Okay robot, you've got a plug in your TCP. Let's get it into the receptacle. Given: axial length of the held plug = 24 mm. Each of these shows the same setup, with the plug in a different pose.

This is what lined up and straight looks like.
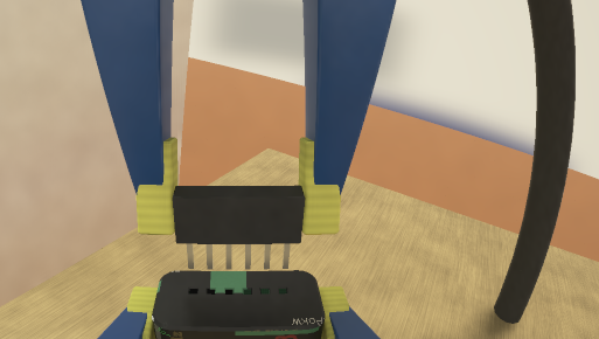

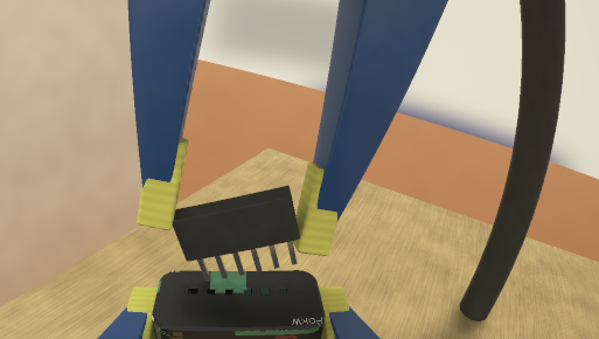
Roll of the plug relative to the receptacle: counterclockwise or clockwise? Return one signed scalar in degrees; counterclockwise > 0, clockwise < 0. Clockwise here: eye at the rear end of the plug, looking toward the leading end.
0
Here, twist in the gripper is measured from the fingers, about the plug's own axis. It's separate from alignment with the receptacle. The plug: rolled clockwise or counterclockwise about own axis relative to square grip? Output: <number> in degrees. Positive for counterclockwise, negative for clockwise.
0
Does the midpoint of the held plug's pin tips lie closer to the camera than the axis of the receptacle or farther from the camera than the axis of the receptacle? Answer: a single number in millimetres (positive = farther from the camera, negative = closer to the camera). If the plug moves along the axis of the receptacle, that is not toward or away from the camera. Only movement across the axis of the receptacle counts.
4.7
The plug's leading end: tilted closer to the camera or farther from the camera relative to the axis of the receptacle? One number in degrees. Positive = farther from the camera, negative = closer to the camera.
1
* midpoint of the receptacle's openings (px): (238,291)
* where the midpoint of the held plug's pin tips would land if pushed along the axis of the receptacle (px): (250,280)
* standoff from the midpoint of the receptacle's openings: 3.4 mm

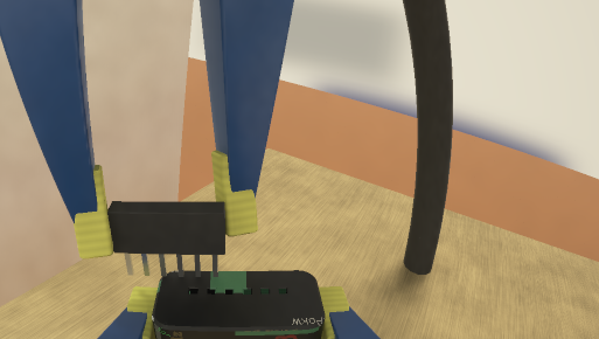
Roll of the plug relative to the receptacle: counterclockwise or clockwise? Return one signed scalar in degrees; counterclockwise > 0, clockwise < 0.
1
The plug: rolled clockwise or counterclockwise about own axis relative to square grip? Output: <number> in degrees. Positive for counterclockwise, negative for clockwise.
-16
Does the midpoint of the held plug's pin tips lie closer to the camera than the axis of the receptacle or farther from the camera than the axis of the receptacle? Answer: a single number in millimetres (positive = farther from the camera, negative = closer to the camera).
8.0
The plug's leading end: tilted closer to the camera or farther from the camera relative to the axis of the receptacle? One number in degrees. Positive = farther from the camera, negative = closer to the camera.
0
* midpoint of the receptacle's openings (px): (238,291)
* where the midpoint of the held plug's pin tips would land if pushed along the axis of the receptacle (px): (172,275)
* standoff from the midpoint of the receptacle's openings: 0.3 mm

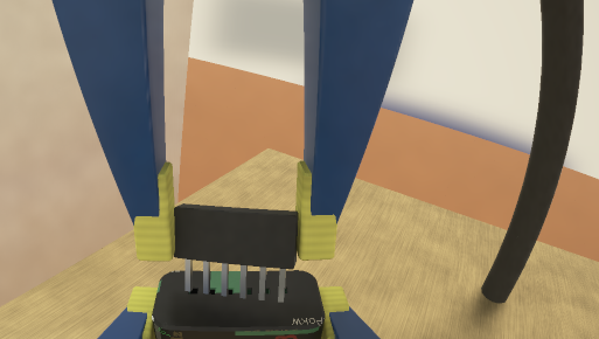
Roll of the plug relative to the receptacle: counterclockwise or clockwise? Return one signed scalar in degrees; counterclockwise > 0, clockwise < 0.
-14
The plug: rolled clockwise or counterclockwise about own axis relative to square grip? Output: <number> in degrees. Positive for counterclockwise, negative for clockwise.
-14
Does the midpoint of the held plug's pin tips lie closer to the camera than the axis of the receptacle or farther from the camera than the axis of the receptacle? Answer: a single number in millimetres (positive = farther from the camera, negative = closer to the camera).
-5.9
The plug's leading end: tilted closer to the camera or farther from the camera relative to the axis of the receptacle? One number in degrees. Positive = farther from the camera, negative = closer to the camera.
-21
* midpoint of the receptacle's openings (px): (238,291)
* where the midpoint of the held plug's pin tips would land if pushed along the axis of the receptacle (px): (233,305)
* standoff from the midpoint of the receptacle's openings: 3.5 mm

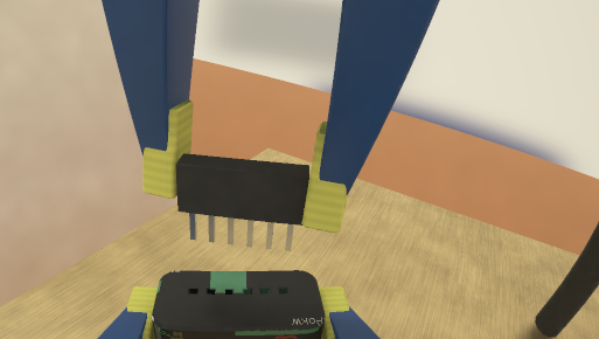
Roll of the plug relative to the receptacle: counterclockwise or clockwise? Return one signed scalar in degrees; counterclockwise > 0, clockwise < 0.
-10
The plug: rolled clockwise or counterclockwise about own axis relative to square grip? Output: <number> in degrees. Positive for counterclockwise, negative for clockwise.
7
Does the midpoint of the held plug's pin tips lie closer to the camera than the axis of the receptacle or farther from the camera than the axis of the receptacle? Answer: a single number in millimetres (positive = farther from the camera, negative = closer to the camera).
2.0
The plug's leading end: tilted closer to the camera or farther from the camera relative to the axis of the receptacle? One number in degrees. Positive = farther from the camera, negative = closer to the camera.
2
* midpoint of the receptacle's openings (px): (238,291)
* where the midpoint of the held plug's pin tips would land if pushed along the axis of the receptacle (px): (239,286)
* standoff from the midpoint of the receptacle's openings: 15.4 mm

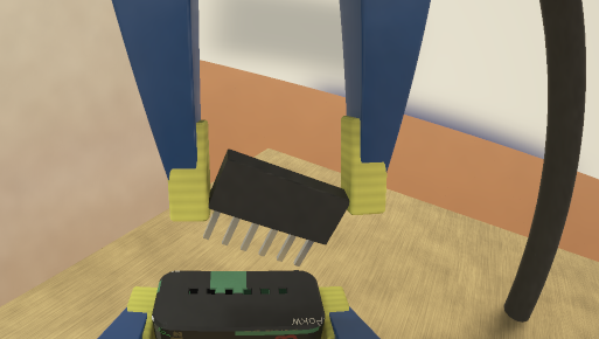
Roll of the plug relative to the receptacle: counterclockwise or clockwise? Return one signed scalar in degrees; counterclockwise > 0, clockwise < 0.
0
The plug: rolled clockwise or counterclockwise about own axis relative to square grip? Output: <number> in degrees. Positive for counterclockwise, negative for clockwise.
0
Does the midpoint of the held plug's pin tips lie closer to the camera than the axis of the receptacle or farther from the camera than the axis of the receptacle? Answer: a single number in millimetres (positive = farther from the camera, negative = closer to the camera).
-1.3
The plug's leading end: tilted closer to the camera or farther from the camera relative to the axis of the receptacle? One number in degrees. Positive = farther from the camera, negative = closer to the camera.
-1
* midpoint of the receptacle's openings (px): (238,291)
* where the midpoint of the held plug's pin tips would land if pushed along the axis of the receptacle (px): (251,294)
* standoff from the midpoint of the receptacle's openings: 15.4 mm

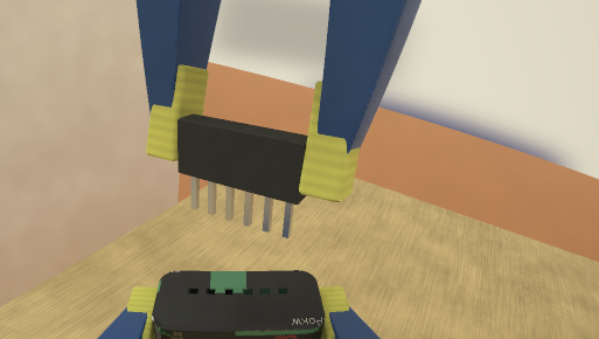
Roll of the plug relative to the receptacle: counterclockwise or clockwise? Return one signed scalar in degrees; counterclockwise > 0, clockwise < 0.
-30
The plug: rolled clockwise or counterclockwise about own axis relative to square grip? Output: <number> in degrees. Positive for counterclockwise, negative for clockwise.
0
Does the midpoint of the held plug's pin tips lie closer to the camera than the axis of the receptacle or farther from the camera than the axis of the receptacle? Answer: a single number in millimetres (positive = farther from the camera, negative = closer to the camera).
-3.1
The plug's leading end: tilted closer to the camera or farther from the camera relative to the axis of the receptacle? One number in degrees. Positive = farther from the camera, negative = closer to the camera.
-4
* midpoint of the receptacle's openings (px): (238,291)
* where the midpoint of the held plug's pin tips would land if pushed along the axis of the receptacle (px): (237,298)
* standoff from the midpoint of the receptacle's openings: 25.9 mm

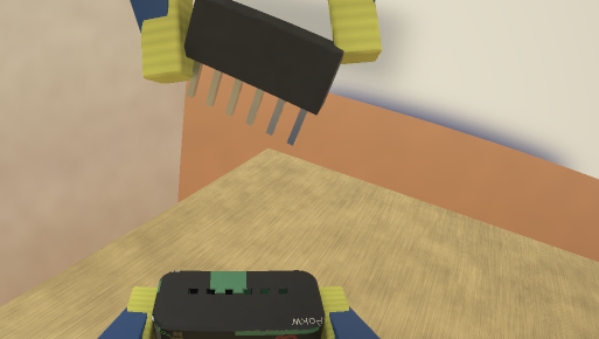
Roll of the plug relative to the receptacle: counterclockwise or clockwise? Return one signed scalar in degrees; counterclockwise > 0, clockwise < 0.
-23
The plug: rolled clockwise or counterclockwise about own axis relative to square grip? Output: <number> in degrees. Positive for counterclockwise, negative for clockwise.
-15
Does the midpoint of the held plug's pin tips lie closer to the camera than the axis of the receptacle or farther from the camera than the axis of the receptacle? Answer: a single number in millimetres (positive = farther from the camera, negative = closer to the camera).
0.0
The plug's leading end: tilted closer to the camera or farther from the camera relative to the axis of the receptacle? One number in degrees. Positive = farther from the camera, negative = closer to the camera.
12
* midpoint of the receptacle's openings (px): (238,291)
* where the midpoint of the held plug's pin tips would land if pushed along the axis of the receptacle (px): (238,291)
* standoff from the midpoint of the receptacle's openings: 51.1 mm
